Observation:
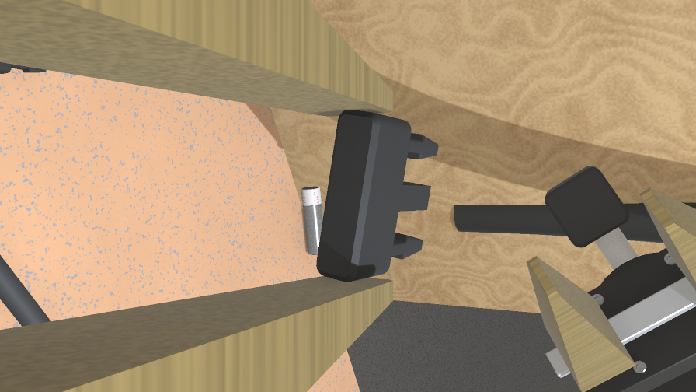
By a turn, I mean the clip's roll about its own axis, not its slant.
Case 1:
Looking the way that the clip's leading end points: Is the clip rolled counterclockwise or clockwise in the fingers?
clockwise
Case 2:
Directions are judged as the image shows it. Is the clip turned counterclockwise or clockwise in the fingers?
clockwise
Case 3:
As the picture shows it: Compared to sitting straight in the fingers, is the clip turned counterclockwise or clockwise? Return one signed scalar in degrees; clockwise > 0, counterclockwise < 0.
+10
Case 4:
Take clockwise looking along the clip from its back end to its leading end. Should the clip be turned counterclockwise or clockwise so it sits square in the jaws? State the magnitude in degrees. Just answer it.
counterclockwise, 10°
